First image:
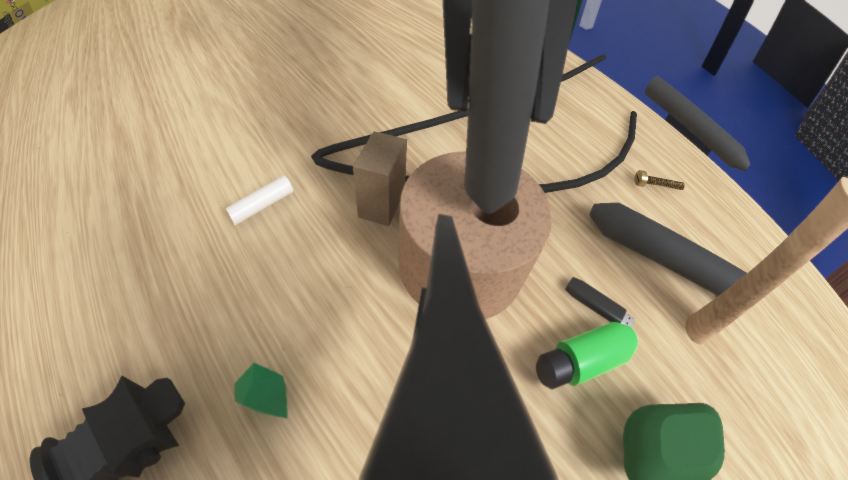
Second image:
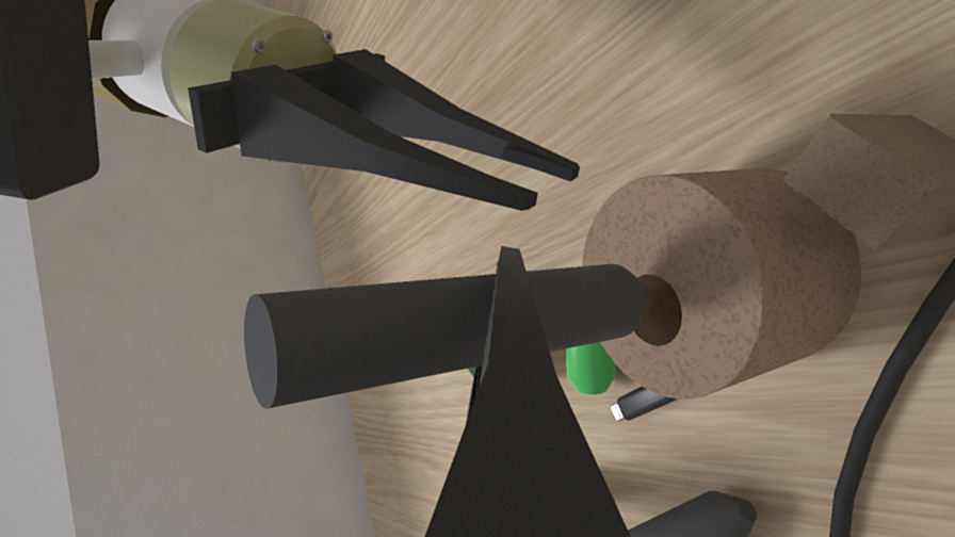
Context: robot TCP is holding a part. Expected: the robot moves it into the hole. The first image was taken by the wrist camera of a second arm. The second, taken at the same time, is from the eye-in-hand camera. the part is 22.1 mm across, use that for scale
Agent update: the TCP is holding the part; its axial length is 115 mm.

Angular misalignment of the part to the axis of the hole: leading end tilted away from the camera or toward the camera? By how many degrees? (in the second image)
Away, 5.1 deg
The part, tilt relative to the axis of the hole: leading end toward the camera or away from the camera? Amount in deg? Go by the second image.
Away, 5.1 deg
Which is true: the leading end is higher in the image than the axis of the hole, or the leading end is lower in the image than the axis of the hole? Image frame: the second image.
Higher
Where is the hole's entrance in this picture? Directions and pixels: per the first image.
(494, 205)
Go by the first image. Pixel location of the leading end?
(488, 206)
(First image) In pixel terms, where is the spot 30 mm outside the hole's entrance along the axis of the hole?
(509, 158)
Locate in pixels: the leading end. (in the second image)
(641, 296)
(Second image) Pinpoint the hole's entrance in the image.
(652, 310)
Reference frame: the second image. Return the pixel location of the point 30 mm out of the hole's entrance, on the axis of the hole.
(579, 327)
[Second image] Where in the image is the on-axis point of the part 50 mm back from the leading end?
(518, 314)
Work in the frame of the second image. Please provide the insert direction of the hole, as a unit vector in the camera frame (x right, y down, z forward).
[0.84, -0.14, 0.52]
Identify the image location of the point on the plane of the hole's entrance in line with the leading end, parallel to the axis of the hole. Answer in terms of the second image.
(647, 295)
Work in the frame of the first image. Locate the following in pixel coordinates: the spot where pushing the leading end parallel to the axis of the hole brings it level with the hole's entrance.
(487, 210)
